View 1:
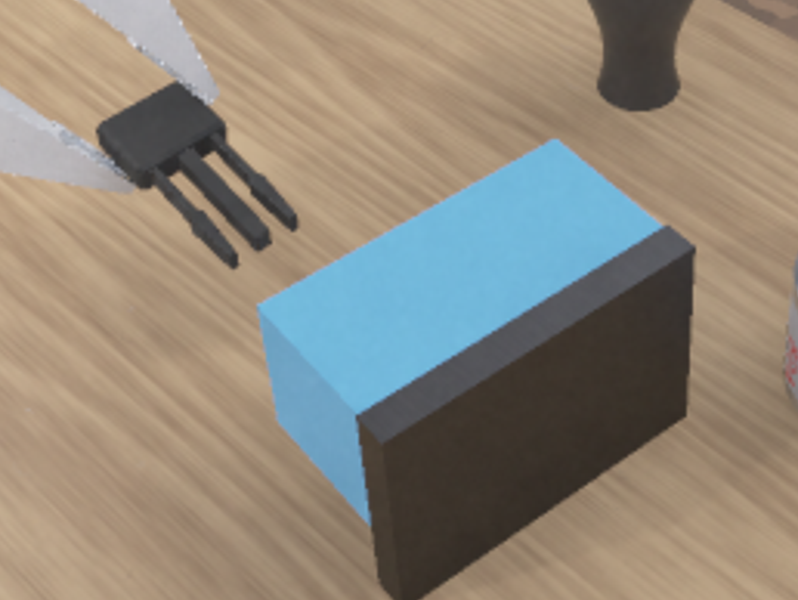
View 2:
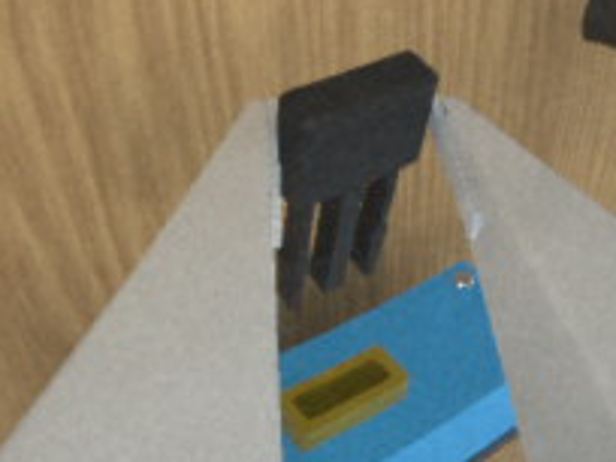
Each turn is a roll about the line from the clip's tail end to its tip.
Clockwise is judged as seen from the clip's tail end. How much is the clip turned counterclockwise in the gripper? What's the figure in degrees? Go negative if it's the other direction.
28
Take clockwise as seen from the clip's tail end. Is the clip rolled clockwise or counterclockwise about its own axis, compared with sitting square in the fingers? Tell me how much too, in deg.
Counterclockwise, 28 degrees
